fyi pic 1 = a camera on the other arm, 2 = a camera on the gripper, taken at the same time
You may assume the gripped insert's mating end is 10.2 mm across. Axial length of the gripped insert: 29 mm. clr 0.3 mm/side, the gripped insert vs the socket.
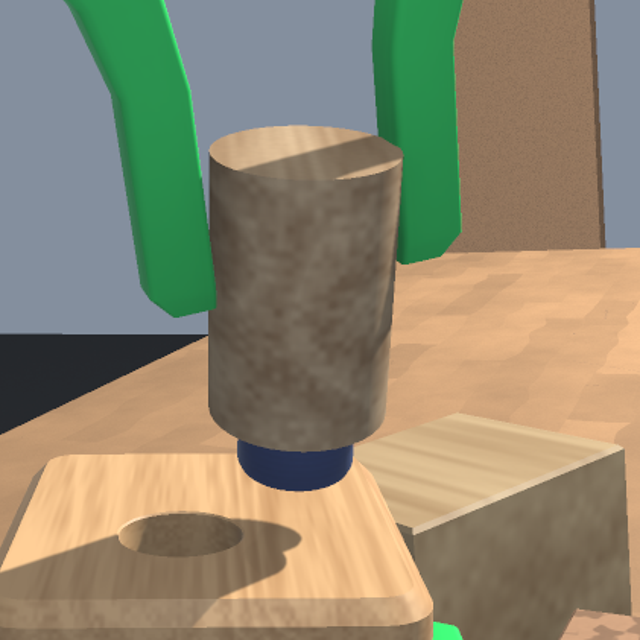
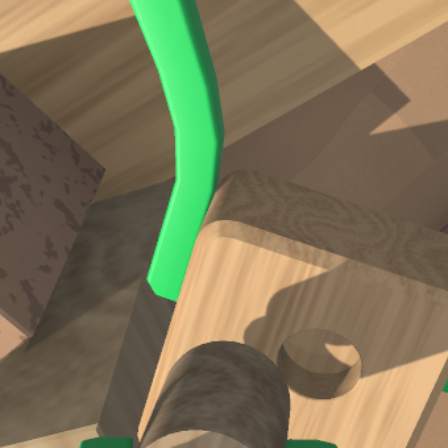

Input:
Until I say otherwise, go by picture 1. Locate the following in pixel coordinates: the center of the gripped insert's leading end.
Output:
x=294, y=461
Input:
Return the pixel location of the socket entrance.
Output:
x=180, y=532
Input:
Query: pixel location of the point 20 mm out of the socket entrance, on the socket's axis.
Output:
x=178, y=306
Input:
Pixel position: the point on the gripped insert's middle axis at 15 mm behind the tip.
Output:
x=300, y=307
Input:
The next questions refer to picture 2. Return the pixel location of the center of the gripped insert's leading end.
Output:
x=230, y=382
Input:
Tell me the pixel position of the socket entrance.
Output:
x=319, y=365
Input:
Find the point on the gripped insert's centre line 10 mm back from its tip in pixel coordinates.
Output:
x=221, y=418
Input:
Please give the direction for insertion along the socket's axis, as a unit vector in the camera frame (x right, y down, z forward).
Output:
[0.17, -0.40, 0.90]
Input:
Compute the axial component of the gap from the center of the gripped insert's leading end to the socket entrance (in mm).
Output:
5.6
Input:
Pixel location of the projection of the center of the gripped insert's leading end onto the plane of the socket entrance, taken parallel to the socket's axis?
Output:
x=238, y=355
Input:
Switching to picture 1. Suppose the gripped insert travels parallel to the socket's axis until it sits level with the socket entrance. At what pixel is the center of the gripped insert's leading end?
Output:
x=294, y=521
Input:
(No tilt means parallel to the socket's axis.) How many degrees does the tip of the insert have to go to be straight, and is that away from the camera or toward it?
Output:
15°, toward the camera
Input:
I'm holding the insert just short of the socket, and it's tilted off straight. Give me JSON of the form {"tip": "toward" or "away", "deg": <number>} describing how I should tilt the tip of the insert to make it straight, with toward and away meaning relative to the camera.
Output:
{"tip": "toward", "deg": 15}
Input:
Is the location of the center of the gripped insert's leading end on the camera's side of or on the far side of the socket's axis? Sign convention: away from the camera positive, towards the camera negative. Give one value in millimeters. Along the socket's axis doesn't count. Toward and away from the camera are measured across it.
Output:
2.9
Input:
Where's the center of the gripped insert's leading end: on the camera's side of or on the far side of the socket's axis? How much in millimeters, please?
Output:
2.9 mm to the far side
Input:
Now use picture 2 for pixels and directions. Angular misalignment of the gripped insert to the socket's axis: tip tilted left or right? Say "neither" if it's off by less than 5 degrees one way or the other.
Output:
neither
